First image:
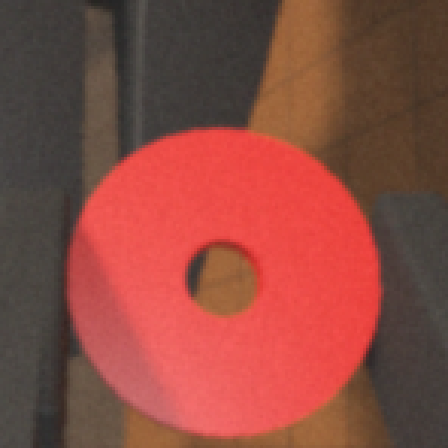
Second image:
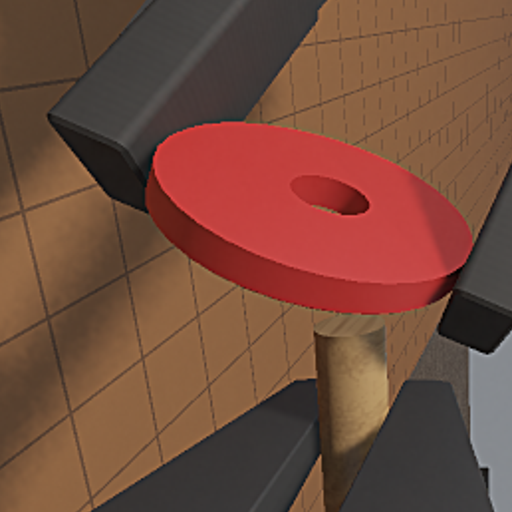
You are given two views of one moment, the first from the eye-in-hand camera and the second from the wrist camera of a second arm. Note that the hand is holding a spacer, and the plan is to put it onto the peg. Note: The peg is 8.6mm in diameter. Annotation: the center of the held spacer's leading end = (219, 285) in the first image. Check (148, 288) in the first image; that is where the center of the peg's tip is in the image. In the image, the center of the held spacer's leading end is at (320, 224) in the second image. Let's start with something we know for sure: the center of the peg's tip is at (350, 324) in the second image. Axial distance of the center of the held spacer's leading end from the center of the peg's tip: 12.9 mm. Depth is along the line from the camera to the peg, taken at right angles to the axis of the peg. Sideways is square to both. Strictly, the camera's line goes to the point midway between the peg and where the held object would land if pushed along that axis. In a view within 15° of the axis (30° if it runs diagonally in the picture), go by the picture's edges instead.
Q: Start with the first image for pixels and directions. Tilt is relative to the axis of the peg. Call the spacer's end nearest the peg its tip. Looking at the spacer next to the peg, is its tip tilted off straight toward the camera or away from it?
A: Its tip is tilted off away from the camera.
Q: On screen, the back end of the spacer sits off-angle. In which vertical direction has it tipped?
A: Up
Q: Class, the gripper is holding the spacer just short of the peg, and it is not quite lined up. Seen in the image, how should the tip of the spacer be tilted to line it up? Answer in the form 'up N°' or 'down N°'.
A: up 12°
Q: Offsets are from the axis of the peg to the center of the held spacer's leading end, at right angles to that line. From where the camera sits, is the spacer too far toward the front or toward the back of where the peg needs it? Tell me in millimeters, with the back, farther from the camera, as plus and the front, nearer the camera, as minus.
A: +3 mm
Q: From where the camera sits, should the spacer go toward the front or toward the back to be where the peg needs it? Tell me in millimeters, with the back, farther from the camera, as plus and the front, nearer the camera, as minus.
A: -3 mm
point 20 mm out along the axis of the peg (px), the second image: (342, 167)
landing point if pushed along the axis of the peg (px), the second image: (326, 324)
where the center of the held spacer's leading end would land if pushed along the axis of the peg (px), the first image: (168, 288)
